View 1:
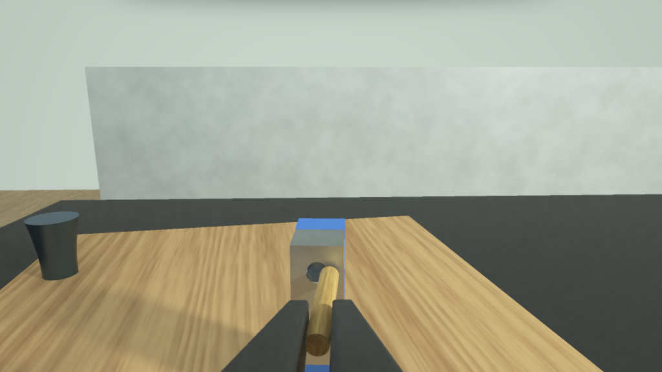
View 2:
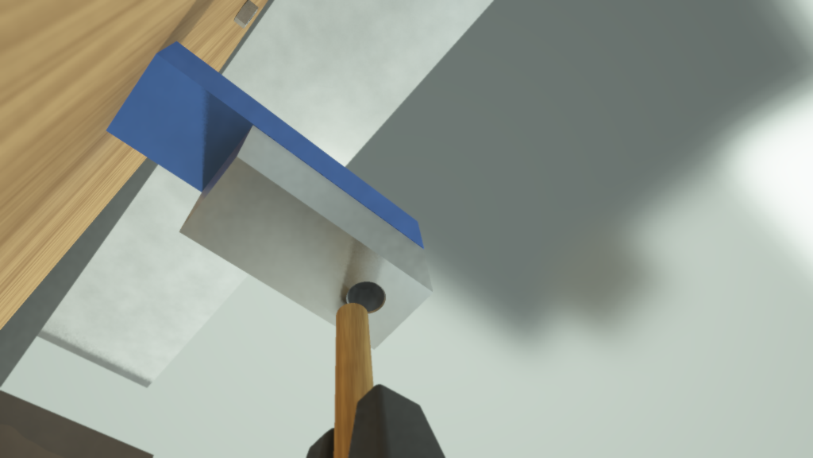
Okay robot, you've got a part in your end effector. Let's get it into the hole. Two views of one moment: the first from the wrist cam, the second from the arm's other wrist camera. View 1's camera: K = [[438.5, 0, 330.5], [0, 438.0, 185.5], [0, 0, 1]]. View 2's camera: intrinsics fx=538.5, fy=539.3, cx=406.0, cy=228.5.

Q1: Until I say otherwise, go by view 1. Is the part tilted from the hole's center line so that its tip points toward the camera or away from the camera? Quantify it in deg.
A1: 1° toward
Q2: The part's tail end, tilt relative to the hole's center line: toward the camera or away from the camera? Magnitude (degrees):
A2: 1° away
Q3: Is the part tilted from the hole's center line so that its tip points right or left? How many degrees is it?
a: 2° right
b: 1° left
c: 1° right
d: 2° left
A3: a
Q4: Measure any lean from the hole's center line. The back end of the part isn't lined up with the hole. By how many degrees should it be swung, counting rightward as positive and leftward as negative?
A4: +2°
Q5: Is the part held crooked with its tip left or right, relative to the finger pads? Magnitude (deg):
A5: 3° right
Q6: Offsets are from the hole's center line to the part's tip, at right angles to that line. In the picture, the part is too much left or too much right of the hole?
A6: Too much right
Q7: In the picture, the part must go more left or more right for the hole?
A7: More left
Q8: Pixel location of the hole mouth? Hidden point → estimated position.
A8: (316, 272)
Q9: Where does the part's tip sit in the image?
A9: (329, 275)
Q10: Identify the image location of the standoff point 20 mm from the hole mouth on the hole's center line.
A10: (313, 295)
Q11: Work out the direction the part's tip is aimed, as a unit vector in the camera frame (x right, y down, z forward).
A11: [0.07, -0.23, 0.97]
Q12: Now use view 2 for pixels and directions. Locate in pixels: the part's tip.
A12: (352, 316)
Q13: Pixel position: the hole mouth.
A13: (366, 297)
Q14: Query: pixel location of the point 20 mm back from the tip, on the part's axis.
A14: (353, 374)
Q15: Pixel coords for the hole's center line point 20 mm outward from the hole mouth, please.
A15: (368, 355)
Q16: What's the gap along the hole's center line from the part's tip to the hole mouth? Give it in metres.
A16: 0.0018 m
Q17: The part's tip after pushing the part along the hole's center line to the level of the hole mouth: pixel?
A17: (352, 311)
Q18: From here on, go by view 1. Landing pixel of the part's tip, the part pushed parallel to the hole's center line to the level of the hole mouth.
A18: (329, 273)
